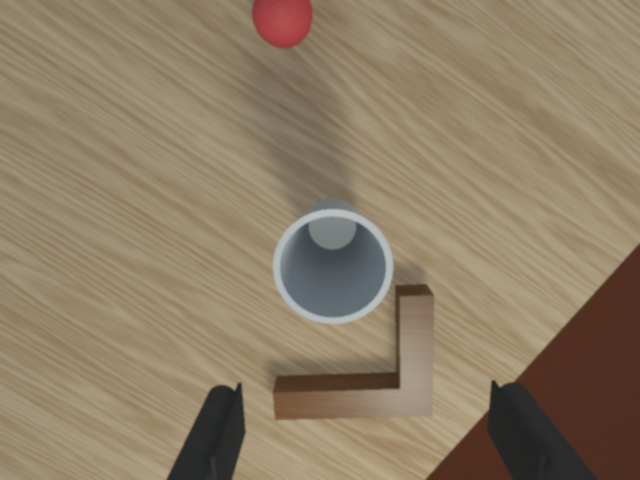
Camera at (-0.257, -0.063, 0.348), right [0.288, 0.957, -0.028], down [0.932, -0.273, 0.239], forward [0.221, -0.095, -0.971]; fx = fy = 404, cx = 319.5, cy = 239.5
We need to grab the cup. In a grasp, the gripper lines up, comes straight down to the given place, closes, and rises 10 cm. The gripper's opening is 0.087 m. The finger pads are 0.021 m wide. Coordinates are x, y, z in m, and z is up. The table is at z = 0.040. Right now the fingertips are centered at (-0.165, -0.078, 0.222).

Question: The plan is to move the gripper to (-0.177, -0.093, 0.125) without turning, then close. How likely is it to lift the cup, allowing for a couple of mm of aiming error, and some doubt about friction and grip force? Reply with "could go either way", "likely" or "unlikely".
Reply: could go either way
